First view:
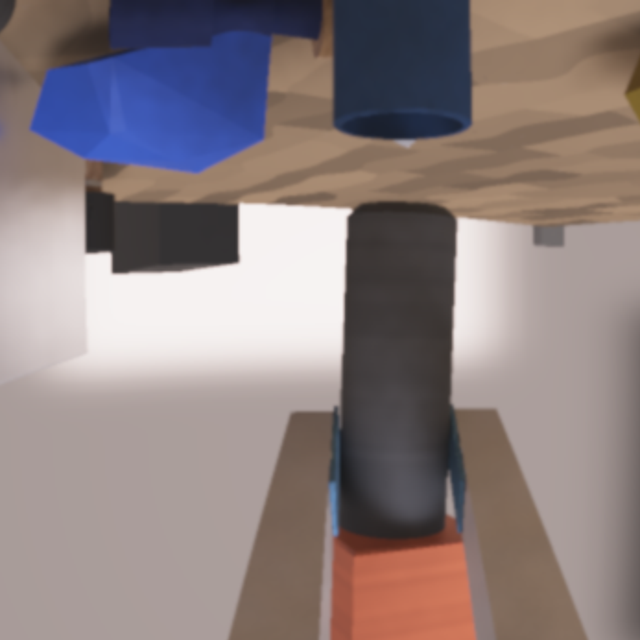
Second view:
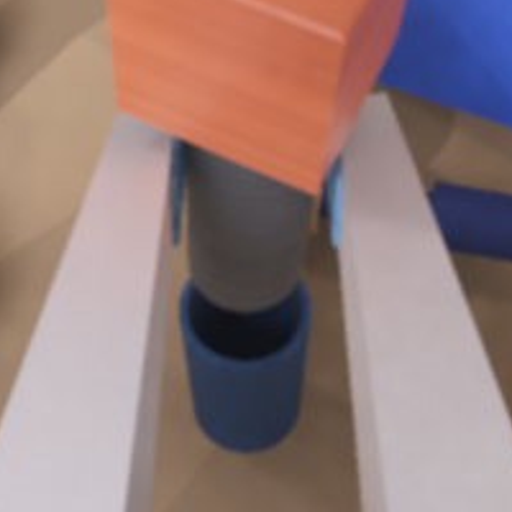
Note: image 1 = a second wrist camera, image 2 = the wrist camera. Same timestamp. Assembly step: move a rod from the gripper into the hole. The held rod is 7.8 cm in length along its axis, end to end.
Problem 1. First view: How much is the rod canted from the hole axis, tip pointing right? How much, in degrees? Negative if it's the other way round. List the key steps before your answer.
Tip at x=402, y=207
50 mm back along its center line: x=391, y=523
If it were straight, that would be at x=405, y=523
The difference has a component of 13.9 px left
At about 6.22 px/mm, that's 13.9 / 6.22 = 2.2 mm
Its rear end leans asin(2.2 / 50) = 3° that way, so its tip points right
Final answer: 3

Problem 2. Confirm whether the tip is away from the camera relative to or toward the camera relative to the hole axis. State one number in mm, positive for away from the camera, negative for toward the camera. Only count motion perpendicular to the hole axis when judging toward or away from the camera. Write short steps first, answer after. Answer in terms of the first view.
The first view: tip at x=402, y=207, hole at x=402, y=126
The second view: tip at x=244, y=265, hole at x=244, y=308
Let g be the gap along the axis, d the offset away from the first view's camera, and s the offset to the right in the first view
s ≈ -0.1 mm
In the first view it looks 12.5 mm out along the axis: 0.98 g + 0.22 d = 12.5
In the second view it looks 6.7 mm out along the axis: 0.4 g + 0.92 d - 0.02 s = 6.7
Solving: g = 12.3 mm, d = 1.9 mm
Final answer: 1.9

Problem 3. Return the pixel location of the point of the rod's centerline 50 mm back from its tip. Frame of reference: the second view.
x=261, y=74

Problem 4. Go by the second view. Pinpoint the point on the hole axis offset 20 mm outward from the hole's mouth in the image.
x=244, y=253

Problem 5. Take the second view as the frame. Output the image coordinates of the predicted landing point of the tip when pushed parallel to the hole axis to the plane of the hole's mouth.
x=245, y=298

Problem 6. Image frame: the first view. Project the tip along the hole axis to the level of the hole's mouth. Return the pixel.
x=402, y=129
